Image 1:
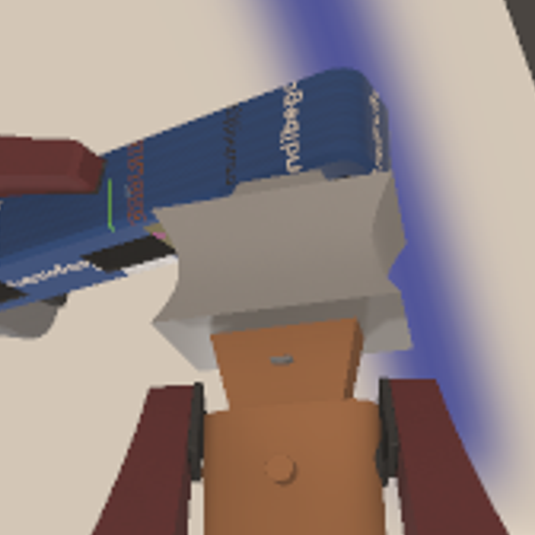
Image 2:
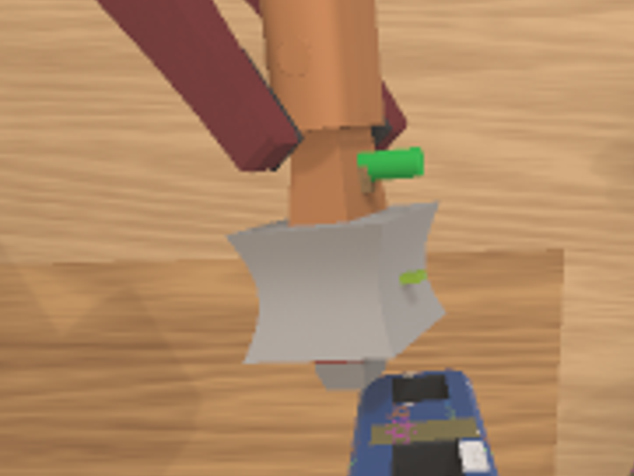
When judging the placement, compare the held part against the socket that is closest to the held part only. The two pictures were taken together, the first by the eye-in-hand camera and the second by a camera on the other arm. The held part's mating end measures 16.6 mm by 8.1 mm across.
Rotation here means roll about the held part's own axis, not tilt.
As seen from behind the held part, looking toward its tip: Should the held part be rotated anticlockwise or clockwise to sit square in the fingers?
clockwise
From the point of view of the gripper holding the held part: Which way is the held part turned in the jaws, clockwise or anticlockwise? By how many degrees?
11 deg anticlockwise
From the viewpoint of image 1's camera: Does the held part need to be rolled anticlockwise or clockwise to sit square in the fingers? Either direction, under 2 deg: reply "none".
clockwise
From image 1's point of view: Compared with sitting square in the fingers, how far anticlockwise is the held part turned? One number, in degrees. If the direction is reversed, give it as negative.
+11
